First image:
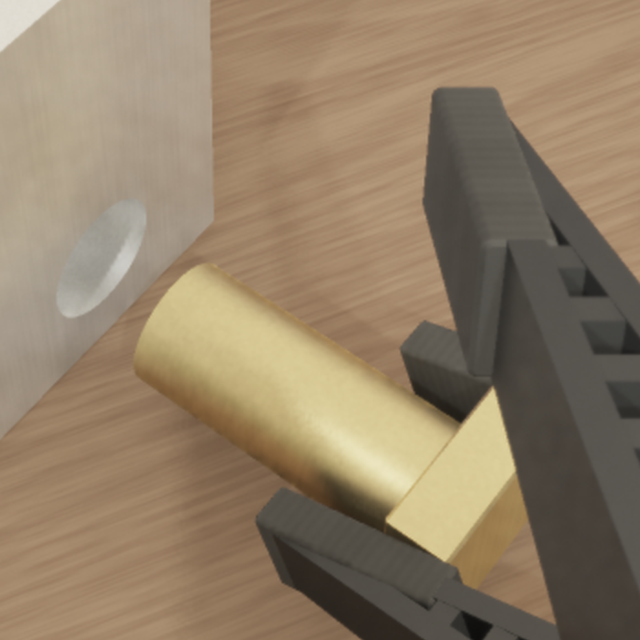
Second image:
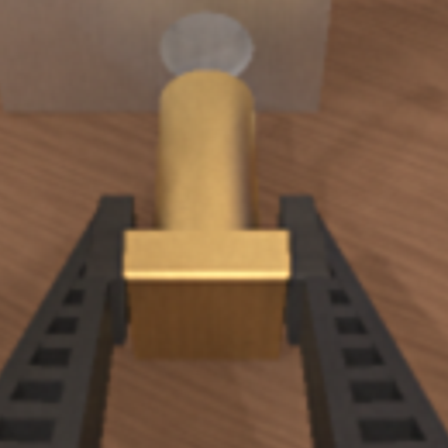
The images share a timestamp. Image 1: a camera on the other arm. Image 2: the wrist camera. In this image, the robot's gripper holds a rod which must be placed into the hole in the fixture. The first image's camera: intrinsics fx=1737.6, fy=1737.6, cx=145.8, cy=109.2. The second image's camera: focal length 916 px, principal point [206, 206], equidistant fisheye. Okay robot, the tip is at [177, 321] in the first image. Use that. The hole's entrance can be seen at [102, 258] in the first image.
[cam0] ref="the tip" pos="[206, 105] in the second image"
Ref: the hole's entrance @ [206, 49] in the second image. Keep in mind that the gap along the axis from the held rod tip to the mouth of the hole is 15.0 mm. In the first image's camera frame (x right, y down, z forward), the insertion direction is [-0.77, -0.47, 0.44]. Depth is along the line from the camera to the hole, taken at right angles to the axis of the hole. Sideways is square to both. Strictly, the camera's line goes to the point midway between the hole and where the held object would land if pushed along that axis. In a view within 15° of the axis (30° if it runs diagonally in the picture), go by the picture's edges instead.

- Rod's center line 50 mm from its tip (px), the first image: [446, 502]
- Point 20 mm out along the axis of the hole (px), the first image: [201, 324]
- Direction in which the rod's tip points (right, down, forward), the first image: [-0.77, -0.47, 0.44]
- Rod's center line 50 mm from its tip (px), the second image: [206, 285]
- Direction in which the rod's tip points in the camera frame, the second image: [0.00, -0.76, 0.65]
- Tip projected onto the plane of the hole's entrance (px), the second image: [206, 62]
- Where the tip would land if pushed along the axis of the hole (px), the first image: [104, 272]
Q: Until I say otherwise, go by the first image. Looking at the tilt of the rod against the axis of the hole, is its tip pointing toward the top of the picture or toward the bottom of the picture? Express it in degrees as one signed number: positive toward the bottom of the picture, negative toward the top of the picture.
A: 0
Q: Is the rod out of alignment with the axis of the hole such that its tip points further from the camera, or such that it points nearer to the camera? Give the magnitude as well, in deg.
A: 0°
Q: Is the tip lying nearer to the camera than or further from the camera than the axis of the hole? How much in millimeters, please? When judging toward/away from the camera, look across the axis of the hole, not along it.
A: Further, 3.7 mm
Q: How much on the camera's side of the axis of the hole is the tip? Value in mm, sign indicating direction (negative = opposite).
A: -3.7
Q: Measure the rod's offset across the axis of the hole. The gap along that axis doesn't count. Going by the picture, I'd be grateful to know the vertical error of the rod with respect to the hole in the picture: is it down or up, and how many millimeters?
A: Down, 1.7 mm
